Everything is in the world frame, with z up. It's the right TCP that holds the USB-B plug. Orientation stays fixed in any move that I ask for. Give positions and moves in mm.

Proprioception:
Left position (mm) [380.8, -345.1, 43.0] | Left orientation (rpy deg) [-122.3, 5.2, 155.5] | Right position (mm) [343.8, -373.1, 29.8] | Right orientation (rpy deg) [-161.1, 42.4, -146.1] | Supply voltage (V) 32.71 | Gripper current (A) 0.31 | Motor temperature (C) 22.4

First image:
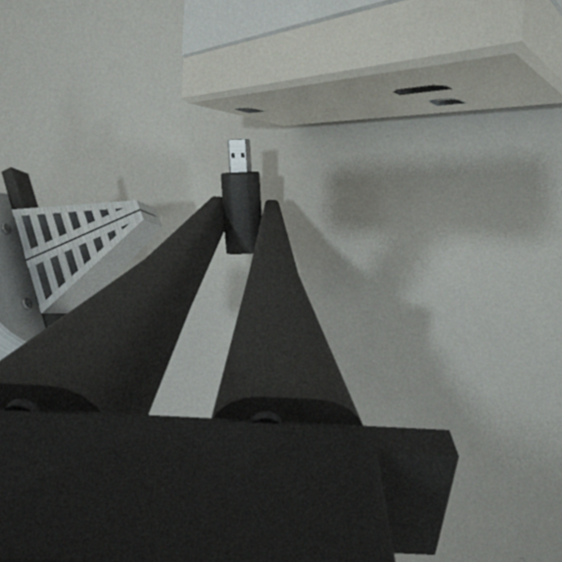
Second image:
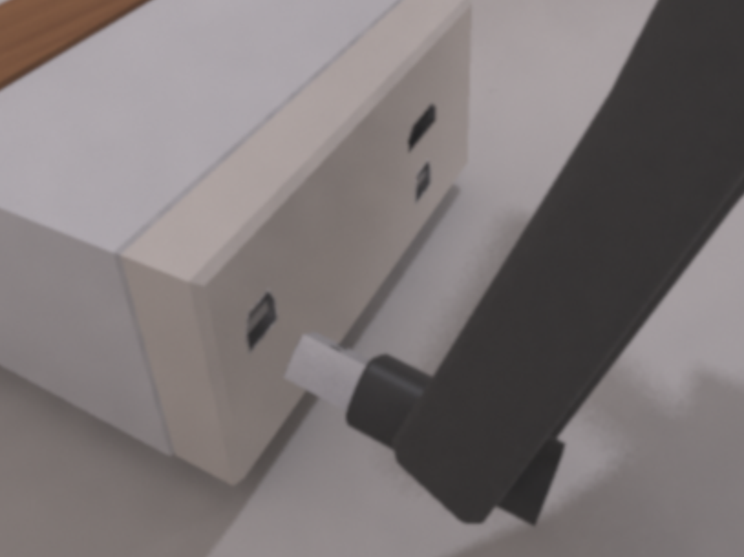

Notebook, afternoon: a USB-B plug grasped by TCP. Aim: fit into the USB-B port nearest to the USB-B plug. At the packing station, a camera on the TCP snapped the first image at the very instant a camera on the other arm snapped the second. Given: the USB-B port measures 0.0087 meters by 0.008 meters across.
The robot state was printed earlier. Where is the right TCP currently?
[343.8, -373.1, 29.8]
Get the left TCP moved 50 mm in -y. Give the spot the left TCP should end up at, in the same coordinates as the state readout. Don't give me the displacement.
[380.8, -395.1, 43.0]
